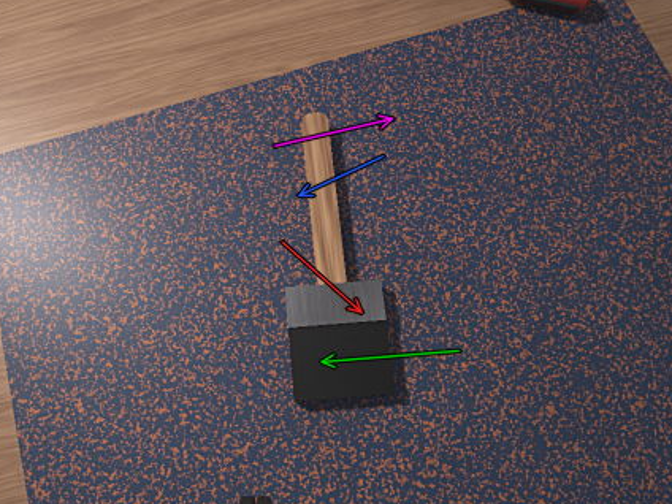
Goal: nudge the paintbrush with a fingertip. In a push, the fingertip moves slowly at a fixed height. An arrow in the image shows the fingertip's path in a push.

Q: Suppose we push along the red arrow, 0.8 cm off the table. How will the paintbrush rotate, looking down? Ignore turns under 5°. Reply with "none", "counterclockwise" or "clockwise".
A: none
